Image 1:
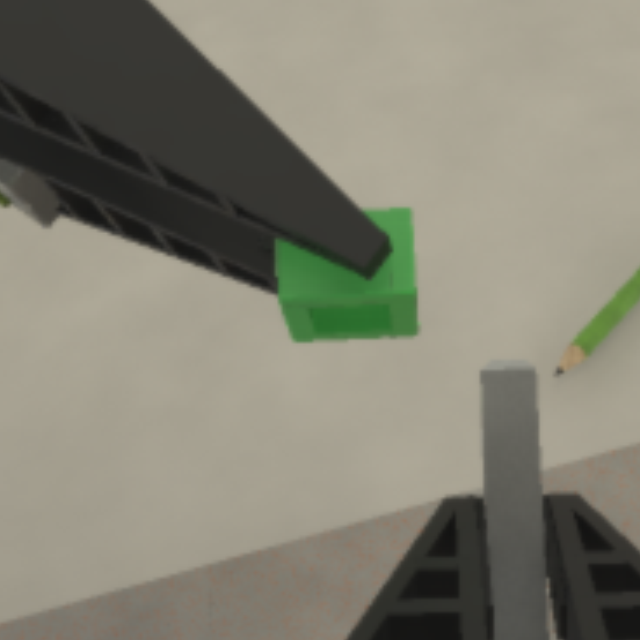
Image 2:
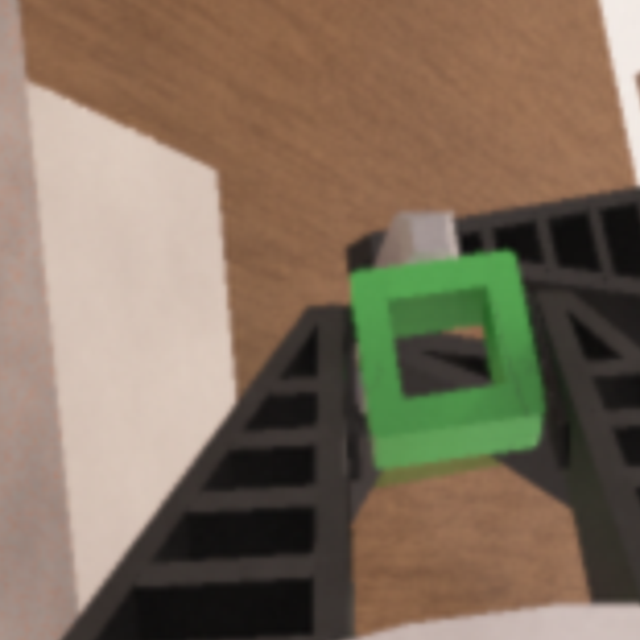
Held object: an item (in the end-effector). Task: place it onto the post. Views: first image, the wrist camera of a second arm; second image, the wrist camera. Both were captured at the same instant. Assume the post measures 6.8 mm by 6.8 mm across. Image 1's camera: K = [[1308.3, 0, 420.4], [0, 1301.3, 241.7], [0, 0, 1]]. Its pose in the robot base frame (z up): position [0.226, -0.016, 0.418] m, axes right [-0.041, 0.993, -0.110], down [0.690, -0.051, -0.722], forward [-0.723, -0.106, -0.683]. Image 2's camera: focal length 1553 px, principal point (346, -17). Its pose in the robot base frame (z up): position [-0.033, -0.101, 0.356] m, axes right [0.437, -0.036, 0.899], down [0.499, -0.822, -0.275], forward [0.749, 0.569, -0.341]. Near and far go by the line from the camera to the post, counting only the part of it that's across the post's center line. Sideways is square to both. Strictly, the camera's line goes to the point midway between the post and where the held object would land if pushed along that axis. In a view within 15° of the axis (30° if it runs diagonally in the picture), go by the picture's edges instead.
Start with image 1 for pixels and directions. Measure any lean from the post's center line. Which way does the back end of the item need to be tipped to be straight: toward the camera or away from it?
The back end needs to be tipped toward the camera.
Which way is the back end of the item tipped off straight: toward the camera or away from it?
The back end is tipped away from the camera.
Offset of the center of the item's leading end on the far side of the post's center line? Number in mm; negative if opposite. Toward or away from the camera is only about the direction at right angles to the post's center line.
3.3
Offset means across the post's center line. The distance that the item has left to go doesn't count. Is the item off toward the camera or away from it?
away
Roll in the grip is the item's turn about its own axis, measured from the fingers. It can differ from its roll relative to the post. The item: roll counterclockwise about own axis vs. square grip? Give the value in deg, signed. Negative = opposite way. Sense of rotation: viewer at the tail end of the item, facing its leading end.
5
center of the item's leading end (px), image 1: (351, 319)
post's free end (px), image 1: (506, 361)
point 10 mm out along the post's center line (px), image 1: (503, 282)
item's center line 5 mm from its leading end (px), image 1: (350, 282)
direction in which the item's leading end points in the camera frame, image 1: [0.05, 0.92, -0.38]
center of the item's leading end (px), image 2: (443, 378)
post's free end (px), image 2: (429, 234)
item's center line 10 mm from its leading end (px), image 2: (445, 346)
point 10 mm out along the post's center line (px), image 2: (448, 194)
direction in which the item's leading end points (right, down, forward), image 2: [0.03, 0.53, 0.85]
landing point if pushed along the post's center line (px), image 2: (430, 399)
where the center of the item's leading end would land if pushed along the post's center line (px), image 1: (352, 369)
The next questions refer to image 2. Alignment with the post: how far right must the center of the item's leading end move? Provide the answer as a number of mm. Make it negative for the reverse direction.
-8.4
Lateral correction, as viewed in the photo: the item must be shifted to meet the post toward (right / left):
Left
